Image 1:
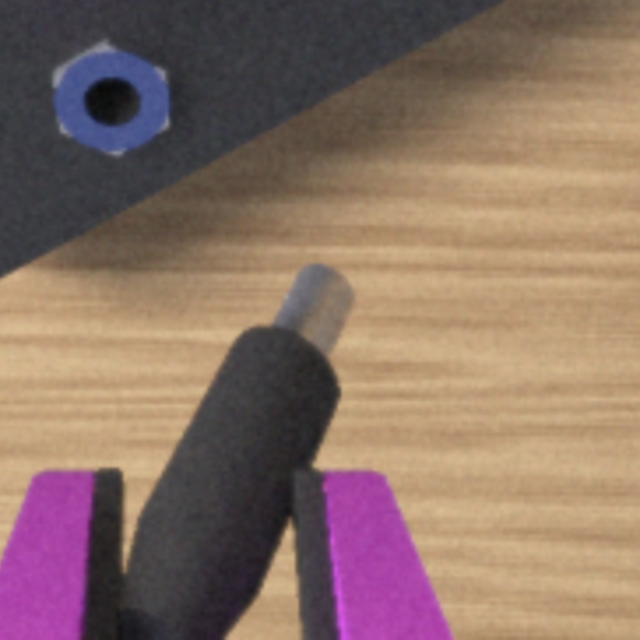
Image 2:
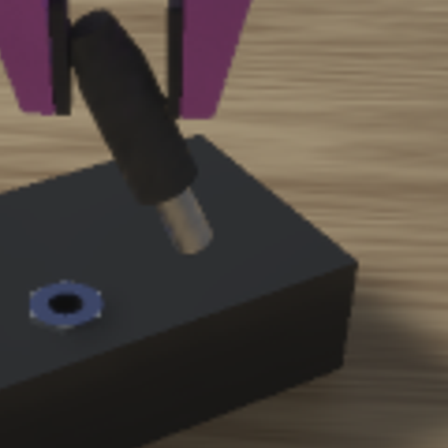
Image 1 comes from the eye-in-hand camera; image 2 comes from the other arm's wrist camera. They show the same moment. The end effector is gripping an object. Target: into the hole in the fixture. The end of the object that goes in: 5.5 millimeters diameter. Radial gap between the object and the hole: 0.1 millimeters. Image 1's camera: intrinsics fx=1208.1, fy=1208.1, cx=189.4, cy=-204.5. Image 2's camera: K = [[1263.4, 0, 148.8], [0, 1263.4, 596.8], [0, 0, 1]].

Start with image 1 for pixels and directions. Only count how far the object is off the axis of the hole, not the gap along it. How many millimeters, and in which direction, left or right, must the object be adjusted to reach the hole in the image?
20 mm, left

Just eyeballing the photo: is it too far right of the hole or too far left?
It's too far right.

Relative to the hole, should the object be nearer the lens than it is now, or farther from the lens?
Nearer

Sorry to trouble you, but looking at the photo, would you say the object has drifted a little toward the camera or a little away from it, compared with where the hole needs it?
away

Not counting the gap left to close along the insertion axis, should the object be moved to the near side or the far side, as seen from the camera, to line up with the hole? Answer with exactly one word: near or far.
near

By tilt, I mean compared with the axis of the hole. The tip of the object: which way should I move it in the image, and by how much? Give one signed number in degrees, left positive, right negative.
24.7°
